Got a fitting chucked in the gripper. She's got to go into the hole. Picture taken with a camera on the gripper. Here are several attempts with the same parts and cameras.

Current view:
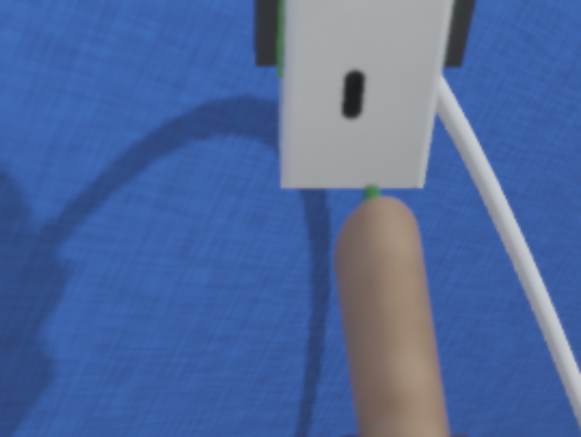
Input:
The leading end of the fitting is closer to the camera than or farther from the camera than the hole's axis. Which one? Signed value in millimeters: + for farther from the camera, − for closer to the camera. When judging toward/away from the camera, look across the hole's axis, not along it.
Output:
0
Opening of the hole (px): [353, 95]
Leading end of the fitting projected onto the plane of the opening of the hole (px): [353, 95]

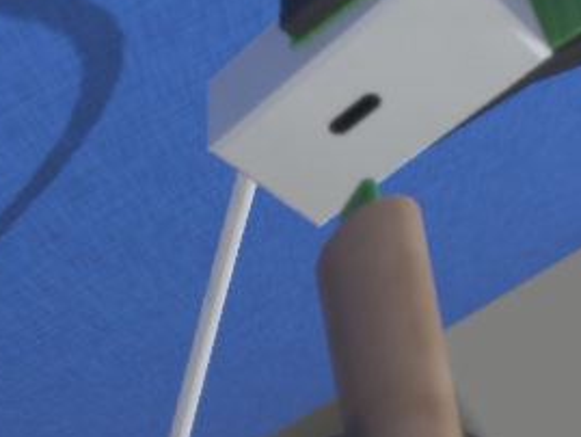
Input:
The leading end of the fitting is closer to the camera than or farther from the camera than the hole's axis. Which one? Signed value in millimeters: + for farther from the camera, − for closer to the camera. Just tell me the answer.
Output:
1
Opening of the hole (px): [354, 114]
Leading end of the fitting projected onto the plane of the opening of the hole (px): [345, 121]

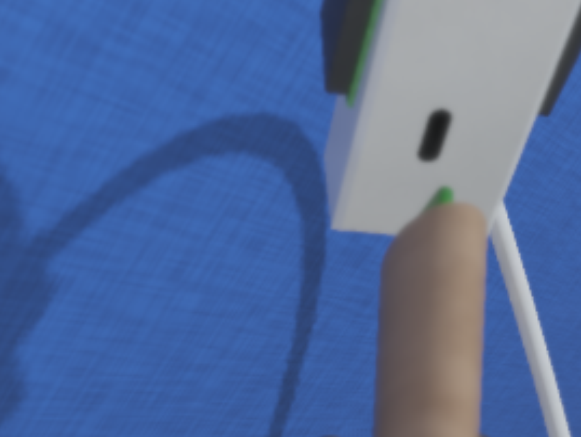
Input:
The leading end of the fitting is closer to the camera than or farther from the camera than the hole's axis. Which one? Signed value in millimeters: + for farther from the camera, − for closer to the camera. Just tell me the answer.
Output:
4
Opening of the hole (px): [434, 136]
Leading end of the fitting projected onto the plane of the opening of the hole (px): [425, 164]

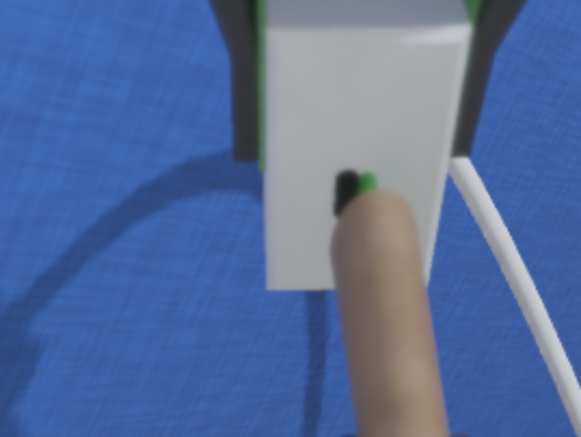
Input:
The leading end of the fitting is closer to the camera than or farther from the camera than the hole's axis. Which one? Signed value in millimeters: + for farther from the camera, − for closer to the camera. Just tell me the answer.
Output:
-1
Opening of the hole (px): [346, 195]
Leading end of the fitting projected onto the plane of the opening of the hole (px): [364, 187]

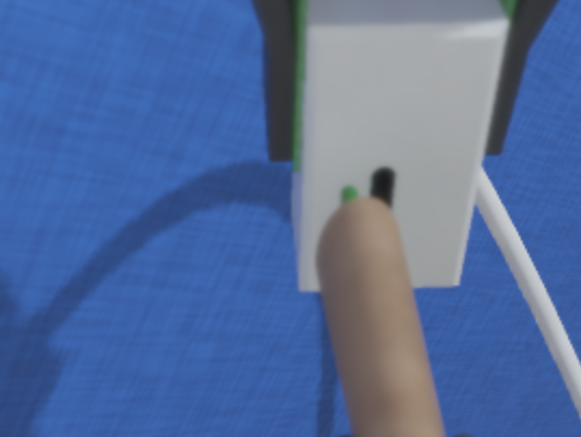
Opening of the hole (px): [381, 193]
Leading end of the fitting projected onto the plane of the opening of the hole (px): [345, 198]

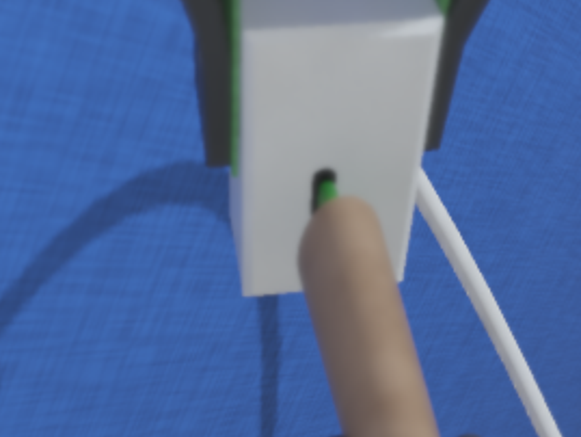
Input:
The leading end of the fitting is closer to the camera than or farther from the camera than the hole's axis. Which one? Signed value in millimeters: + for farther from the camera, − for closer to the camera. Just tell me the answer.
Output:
0
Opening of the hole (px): [323, 194]
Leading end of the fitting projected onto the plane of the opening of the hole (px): [324, 197]

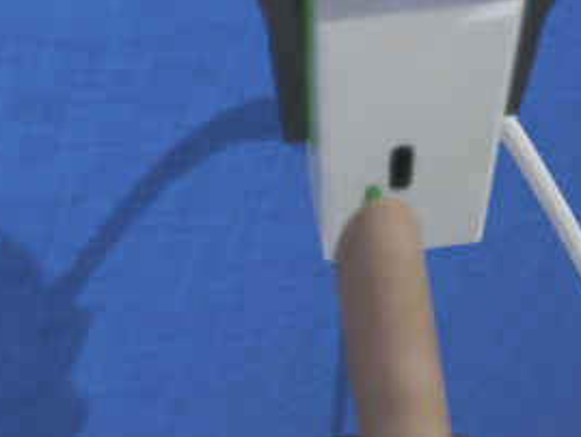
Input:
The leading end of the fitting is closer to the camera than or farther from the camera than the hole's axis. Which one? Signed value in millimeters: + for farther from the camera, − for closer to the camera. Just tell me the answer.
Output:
2
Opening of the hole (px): [401, 168]
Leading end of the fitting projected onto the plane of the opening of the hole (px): [365, 188]

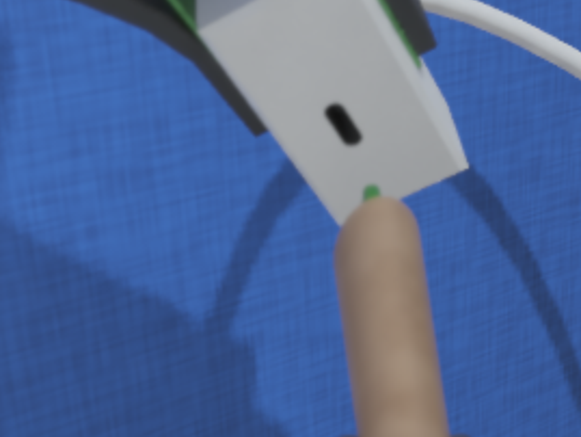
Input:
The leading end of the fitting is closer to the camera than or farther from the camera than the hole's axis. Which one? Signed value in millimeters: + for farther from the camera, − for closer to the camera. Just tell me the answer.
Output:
-4
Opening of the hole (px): [343, 125]
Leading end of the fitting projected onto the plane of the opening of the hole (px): [347, 101]
